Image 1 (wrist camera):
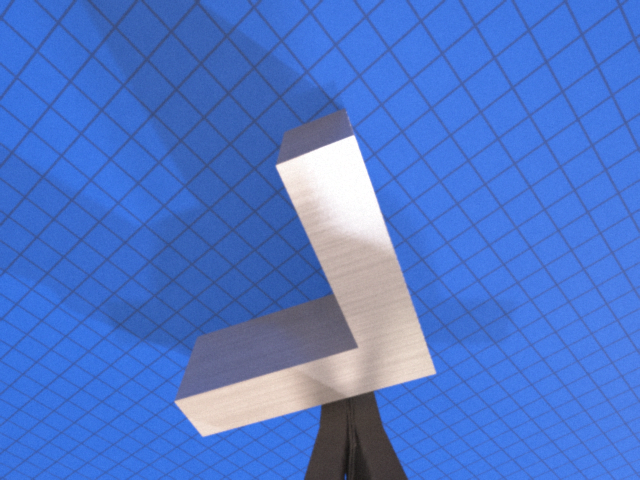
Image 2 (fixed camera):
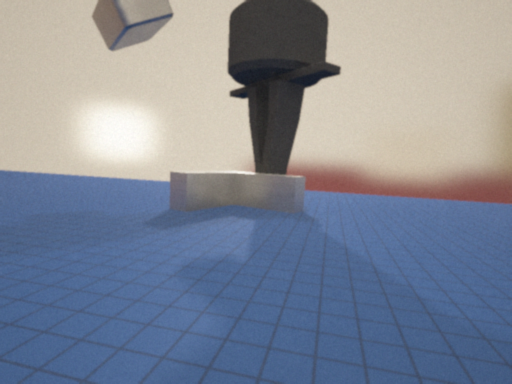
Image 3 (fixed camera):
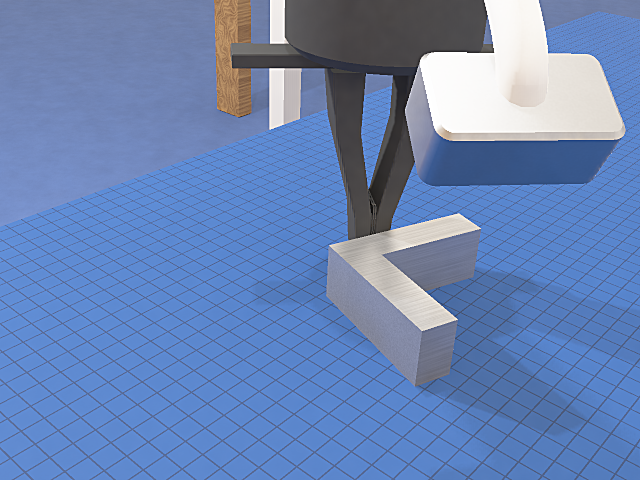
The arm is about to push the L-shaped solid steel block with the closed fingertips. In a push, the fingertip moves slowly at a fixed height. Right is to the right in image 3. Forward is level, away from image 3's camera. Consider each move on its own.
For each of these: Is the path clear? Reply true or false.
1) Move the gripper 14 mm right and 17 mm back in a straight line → false
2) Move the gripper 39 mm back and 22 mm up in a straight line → false
